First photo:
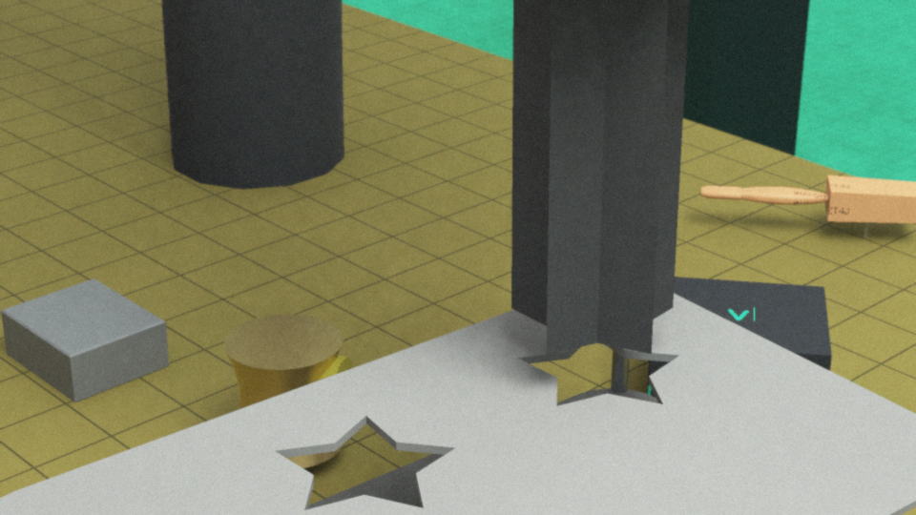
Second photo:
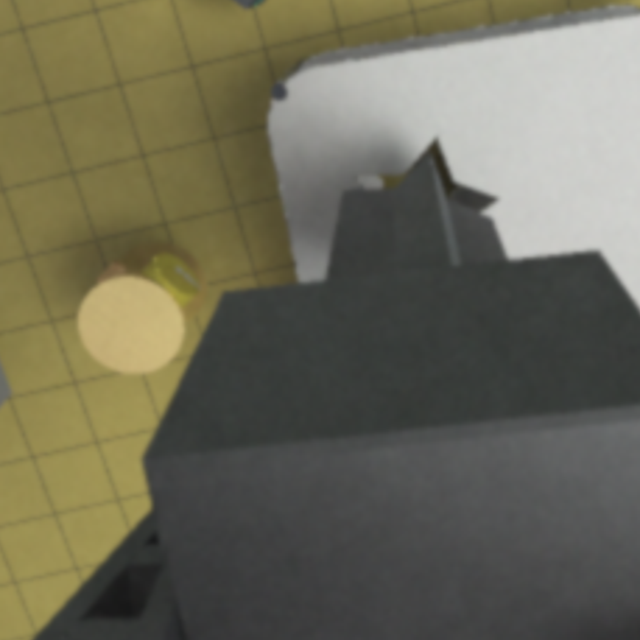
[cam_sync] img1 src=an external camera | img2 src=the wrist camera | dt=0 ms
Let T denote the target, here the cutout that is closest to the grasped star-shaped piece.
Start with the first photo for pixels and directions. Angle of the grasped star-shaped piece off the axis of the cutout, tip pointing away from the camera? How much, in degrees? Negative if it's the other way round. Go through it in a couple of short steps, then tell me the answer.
Tip at (593, 320)
50 mm back along its center line: (599, 140)
If it were straight, that would be at (601, 139)
The difference has a component of 0.6 px towards the camera
At about 1.48 px/mm, that's 0.6 / 1.48 = 0.4 mm
Its rear end leans asin(0.4 / 50) = 0° that way
So: 0
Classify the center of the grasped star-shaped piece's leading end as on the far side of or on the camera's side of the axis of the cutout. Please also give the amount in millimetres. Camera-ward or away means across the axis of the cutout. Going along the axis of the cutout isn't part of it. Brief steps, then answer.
The first photo: tip at (593, 320), cutout at (601, 369)
The second photo: tip at (413, 226), cutout at (423, 210)
Let g be the gap along the axis, d the offset away from the first photo's camera, and s the offset to the right in the first photo
s ≈ -2.5 mm
In the first photo it looks 12.5 mm out along the axis: 0.87 g + 0.48 d = 12.5
In the second photo it looks 4.1 mm out along the axis: 0.3 g - 0.64 d - 0.71 s = 4.1
Solving: g = 13.0 mm, d = 2.5 mm
So: 2.5 mm to the far side
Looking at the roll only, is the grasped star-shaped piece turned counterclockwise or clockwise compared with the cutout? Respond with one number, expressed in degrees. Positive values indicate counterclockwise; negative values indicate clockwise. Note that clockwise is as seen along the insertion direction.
-2
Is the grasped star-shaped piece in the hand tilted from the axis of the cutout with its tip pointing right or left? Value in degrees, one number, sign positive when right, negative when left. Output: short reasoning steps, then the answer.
Tip at (593, 320)
50 mm back along its center line: (599, 140)
If it were straight, that would be at (601, 139)
The difference has a component of 2.3 px left
At about 4.09 px/mm, that's 2.3 / 4.09 = 0.6 mm
Its rear end leans asin(0.6 / 50) = 1° that way, so its tip points right
So: 1
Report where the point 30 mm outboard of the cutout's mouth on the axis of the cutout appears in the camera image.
(606, 265)
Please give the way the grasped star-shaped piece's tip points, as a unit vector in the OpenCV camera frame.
[0.01, 0.90, 0.43]
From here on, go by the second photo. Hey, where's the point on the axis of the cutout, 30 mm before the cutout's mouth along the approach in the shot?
(428, 245)
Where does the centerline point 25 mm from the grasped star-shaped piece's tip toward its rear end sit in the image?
(415, 260)
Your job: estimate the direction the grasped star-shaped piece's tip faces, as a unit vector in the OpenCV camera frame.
[-0.01, -0.24, 0.97]
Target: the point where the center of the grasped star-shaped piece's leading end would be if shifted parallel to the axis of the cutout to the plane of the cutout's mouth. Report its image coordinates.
(412, 212)
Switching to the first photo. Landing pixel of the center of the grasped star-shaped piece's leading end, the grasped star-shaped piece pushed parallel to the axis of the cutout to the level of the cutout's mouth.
(592, 364)
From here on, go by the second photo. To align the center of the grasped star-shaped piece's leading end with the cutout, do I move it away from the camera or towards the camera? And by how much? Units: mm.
0.3 mm towards
